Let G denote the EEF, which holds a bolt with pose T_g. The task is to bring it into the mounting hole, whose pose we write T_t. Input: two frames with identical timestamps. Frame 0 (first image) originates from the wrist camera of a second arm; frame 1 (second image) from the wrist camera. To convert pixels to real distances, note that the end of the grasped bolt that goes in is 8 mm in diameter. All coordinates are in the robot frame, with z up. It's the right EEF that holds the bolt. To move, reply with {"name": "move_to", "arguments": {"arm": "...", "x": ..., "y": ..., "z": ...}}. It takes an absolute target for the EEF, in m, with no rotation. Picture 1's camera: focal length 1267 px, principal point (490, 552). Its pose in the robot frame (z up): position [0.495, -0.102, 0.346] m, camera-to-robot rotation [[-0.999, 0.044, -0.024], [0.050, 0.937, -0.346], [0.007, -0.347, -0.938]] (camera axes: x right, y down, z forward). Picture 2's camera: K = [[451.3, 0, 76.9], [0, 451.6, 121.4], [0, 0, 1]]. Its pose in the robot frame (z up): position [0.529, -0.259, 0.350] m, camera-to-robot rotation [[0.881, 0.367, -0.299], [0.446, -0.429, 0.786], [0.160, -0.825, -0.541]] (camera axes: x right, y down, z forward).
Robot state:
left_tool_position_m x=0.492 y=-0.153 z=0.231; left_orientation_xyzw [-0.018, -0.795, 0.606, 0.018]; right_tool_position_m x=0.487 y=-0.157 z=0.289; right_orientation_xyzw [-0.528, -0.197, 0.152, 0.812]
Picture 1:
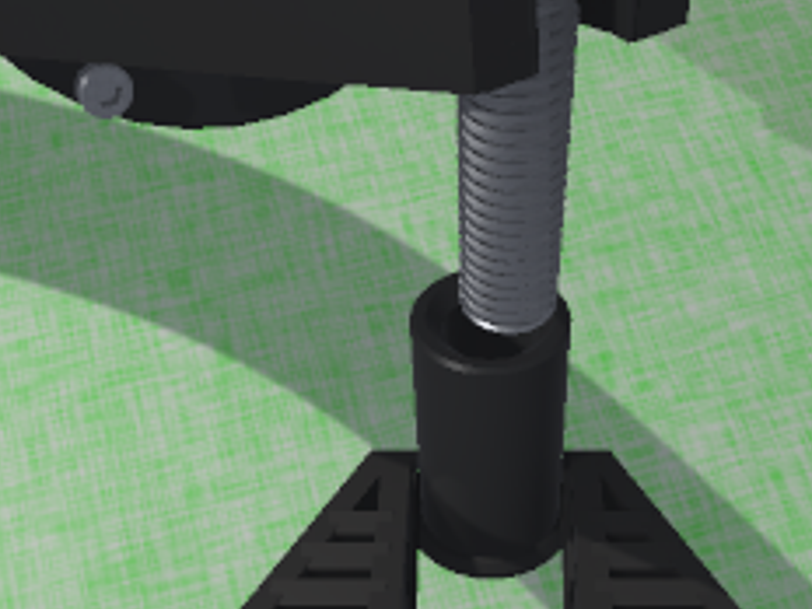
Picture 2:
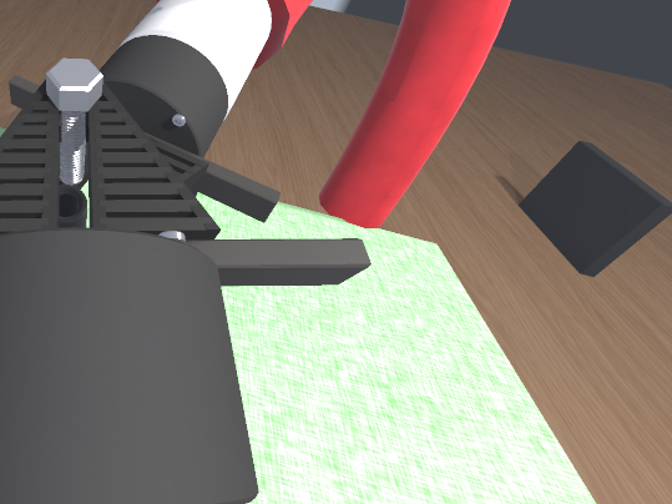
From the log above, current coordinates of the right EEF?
x=0.487 y=-0.157 z=0.289
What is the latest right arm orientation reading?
[-0.528, -0.197, 0.152, 0.812]
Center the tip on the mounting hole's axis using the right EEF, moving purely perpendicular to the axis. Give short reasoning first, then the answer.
Now at x=0.487 y=-0.157 z=0.289
Move by x=0.001 y=-0.006 z=-0.002
x: 0.487 + 0.001 = 0.488
y: -0.157 - 0.006 = -0.163
z: 0.289 - 0.002 = 0.287
Final answer: {"name": "move_to", "arguments": {"arm": "right", "x": 0.488, "y": -0.163, "z": 0.287}}
